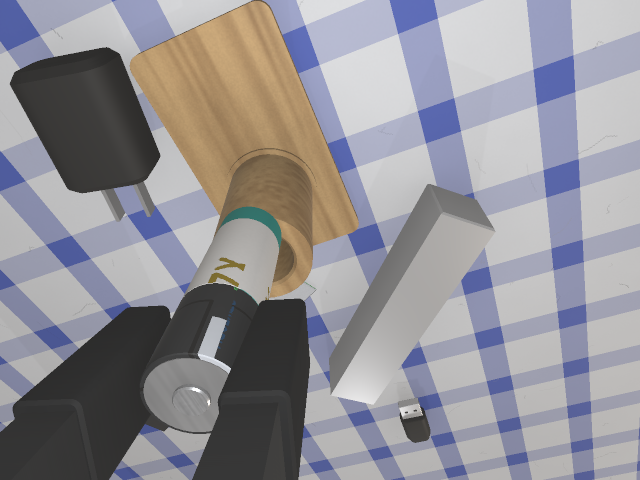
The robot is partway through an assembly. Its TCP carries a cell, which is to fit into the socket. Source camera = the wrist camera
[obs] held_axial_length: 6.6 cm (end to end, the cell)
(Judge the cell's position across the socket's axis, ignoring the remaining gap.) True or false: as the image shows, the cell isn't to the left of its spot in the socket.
False

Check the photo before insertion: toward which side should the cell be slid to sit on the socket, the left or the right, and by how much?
The right, 4.4 mm

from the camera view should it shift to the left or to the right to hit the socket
to the right

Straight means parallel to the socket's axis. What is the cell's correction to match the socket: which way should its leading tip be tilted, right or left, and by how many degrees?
Left, 4 degrees

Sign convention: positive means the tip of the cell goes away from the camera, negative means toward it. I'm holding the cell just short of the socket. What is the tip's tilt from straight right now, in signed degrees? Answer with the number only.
9

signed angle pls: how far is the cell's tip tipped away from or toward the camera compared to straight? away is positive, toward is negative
+9°

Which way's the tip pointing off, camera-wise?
Away from the camera.

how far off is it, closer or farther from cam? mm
closer, 12.8 mm

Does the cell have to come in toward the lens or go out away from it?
out

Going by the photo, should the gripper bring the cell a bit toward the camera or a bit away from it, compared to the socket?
A bit away from the camera, 12.8 mm.
